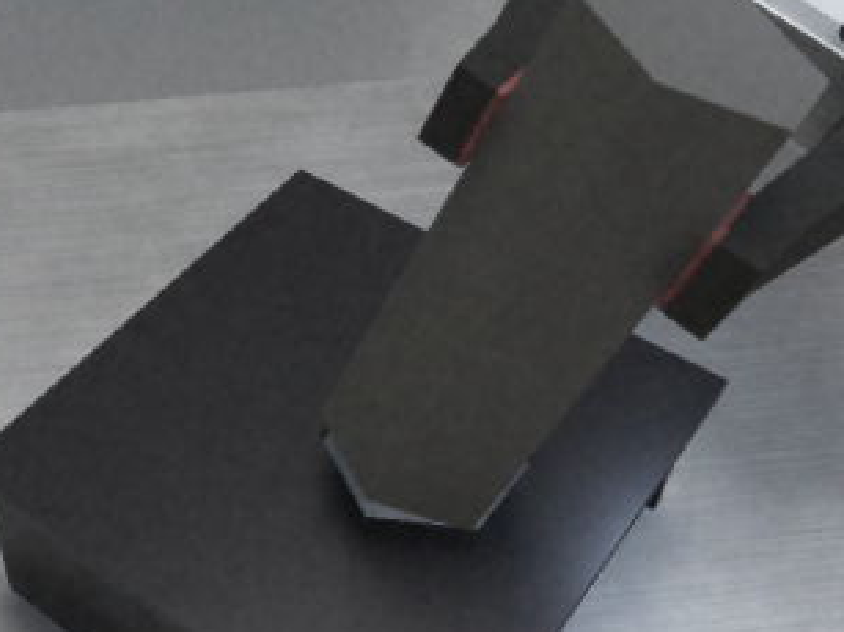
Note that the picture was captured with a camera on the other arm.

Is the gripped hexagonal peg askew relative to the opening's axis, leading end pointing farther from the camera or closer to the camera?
Closer
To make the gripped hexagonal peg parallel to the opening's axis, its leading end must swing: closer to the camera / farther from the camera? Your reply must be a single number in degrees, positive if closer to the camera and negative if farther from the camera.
-5
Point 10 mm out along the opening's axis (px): [430, 414]
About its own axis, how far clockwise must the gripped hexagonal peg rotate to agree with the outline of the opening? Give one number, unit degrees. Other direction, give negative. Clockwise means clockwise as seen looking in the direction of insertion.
+2
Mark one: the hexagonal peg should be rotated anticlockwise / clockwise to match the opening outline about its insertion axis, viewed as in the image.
clockwise
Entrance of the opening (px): [425, 445]
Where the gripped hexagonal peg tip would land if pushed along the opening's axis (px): [414, 468]
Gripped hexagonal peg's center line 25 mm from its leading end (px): [475, 360]
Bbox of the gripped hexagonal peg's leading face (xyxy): [325, 363, 510, 527]
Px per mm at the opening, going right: 5.0
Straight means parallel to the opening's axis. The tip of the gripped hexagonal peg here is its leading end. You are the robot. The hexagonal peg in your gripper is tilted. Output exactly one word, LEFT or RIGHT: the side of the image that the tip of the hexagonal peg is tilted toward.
LEFT
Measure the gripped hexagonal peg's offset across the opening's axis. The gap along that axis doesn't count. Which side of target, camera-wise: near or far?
Near.
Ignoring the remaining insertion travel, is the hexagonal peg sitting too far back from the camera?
No.
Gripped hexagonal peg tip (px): [418, 441]
